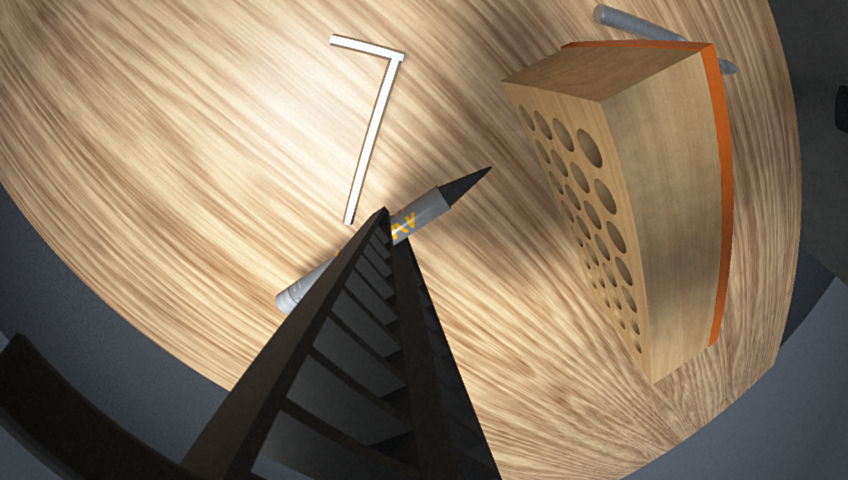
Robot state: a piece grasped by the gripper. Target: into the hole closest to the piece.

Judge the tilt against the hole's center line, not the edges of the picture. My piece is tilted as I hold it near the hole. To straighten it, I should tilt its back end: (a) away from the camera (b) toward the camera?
a
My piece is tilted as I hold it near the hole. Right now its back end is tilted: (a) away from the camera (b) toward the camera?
b
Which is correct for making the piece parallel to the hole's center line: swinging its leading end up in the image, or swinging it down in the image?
Down
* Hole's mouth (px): (542, 151)
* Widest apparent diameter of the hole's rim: 29 px
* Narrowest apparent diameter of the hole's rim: 6 px
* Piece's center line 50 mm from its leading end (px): (390, 232)
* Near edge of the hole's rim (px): (545, 150)
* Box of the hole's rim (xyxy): [535, 139, 550, 164]
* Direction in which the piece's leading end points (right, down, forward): [0.83, -0.52, -0.19]
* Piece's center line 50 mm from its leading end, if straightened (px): (388, 227)
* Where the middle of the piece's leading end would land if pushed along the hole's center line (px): (537, 140)
